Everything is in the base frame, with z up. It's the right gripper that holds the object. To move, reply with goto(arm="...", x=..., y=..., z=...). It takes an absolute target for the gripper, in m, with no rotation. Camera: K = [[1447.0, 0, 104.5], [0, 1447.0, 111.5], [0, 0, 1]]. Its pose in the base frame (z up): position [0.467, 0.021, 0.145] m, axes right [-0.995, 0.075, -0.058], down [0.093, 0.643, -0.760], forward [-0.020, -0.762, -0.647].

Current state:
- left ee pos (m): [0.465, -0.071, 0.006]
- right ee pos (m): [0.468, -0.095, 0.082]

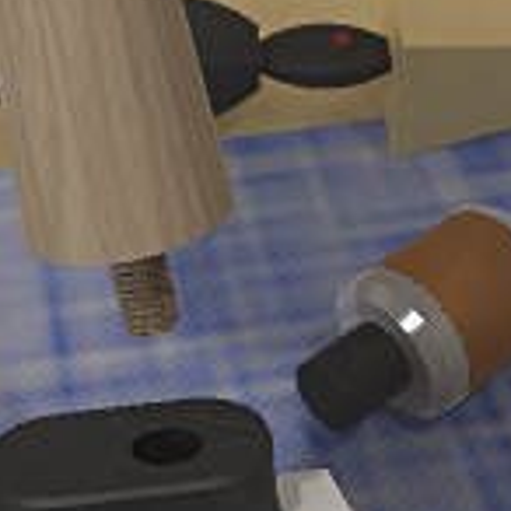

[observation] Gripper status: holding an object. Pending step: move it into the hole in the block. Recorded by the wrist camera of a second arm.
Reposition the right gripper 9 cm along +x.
goto(arm="right", x=0.558, y=-0.095, z=0.082)
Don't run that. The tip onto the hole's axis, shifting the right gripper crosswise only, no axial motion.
goto(arm="right", x=0.468, y=-0.093, z=0.083)
